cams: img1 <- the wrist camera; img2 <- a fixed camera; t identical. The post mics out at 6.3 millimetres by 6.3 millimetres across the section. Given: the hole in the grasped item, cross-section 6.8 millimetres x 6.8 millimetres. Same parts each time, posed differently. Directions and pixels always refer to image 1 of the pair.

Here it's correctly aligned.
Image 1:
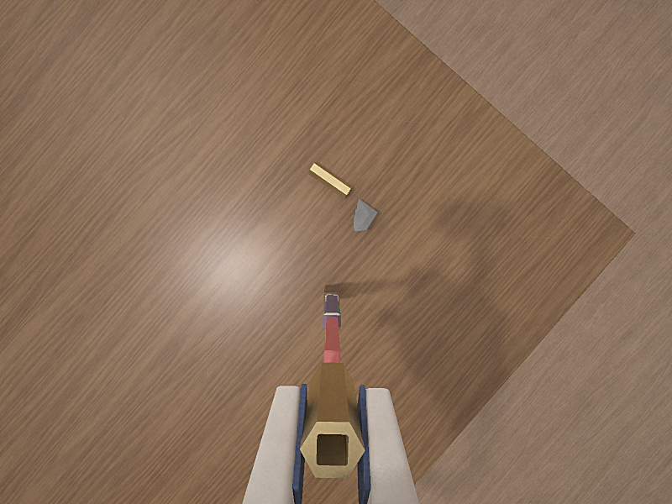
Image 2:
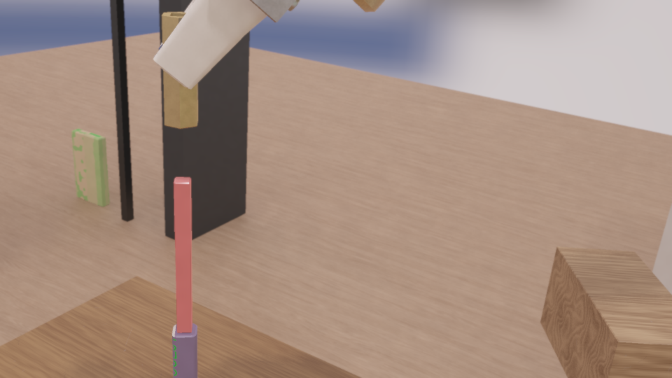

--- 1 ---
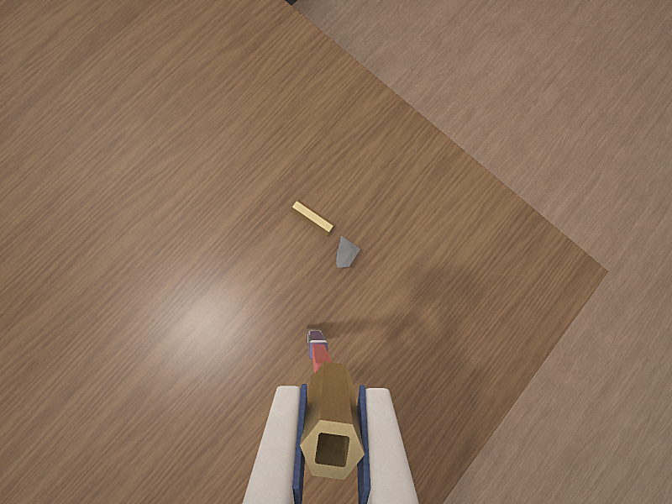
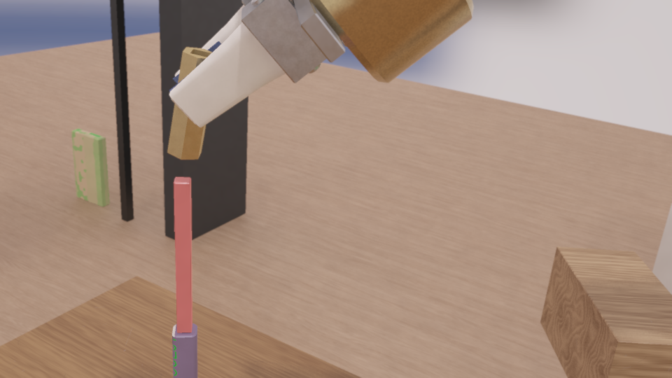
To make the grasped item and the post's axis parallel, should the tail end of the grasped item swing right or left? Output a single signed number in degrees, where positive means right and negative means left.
4
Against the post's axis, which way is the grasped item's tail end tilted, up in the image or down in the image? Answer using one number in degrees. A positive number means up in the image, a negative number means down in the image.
-9
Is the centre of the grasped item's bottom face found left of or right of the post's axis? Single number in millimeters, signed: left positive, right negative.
-2.1
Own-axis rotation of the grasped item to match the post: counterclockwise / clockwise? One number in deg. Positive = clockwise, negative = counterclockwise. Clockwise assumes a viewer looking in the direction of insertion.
-7
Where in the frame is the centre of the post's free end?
(324, 372)
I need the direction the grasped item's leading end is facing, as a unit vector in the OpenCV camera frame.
[-0.01, -0.01, 1.00]
